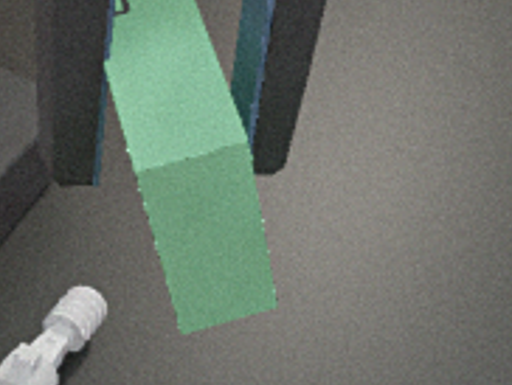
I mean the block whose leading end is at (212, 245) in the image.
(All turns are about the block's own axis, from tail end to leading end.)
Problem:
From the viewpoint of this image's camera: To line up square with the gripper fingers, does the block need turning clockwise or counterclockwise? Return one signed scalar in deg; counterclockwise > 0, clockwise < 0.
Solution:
-21
